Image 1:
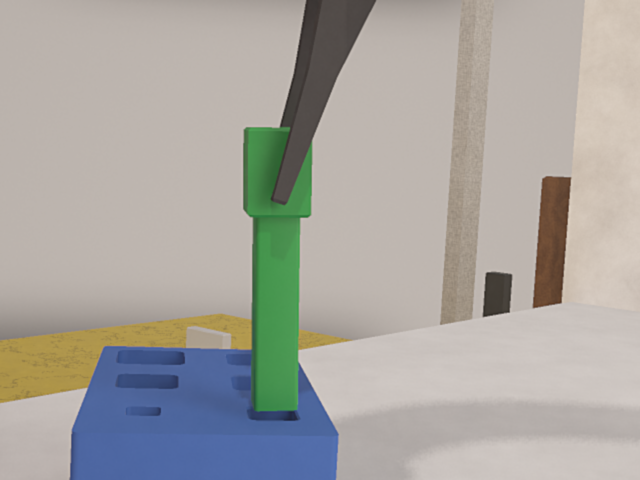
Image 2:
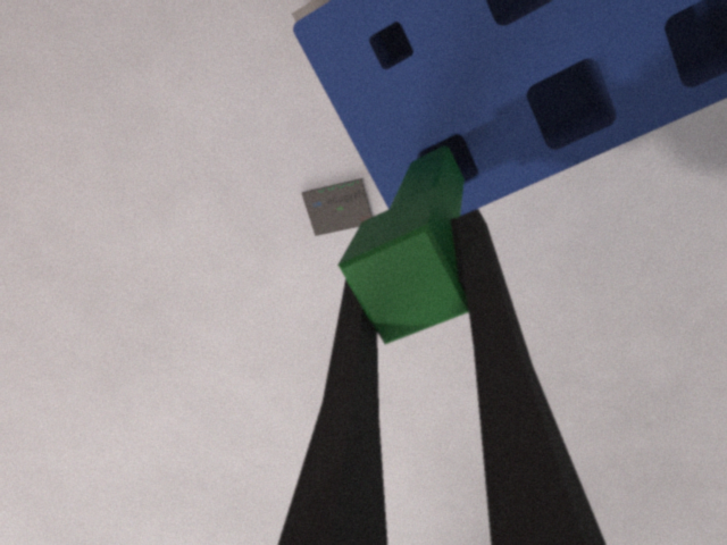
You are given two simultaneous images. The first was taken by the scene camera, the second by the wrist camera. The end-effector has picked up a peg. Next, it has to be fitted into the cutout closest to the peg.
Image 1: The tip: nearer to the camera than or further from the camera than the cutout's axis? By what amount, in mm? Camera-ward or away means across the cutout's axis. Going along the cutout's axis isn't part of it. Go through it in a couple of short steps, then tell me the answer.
Image 1: tip at (273, 404), cutout at (272, 413)
Image 2: tip at (437, 172), cutout at (448, 164)
Let g be the gap along the axis, d the offset away from image 1's camera, and s the offset to the right in image 1
s ≈ 0.4 mm
In image 1 it looks 3.3 mm out along the axis: 0.97 g + 0.26 d = 3.3
In image 2 it looks -4.2 mm across the axis (right is positive): 0.94 d + 0.33 s = -4.2
Solving: g = 4.6 mm, d = -4.6 mm
Answer: 4.6 mm nearer
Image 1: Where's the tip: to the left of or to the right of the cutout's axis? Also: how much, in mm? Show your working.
Tip at (273, 404), cutout at (272, 413)
Gap along the axis ≈ 4.6 mm
Pushed straight in, it lands at (273, 416)
Its miss has a component of 1.2 px to the right
Scale that way ≈ 2.74 px/mm
Offset = 1.2 / 2.74 = 0.4 mm
Answer: 0.4 mm right
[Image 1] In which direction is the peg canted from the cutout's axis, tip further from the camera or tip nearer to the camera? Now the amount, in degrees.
2° further
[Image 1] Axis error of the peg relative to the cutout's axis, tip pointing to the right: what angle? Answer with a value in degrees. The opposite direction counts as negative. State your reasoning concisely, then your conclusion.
Tip at (273, 404)
50 mm back along its center line: (275, 267)
If it were straight, that would be at (281, 267)
The difference has a component of 5.5 px to the left
At about 2.8 px/mm, that's 5.5 / 2.8 = 2.0 mm
Its tail end leans asin(2.0 / 50) = 2° that way, so its tip points to the right
Answer: 2
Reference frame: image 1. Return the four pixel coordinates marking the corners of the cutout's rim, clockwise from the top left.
(246, 406), (293, 407), (299, 420), (249, 419)
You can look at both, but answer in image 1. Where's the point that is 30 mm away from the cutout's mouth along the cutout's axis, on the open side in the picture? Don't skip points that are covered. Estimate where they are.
(276, 332)
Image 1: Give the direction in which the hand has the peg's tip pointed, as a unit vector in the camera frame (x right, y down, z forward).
[-0.02, 0.99, 0.13]
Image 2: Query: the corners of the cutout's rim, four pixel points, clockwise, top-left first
(416, 153), (460, 131), (480, 174), (437, 195)
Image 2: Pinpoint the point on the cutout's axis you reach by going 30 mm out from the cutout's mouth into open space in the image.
(448, 188)
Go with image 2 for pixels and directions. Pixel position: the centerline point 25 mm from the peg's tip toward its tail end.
(431, 192)
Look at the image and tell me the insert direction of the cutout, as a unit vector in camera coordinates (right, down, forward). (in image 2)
[0.13, -0.43, 0.89]
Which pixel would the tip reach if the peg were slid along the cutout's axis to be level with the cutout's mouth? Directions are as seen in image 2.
(437, 169)
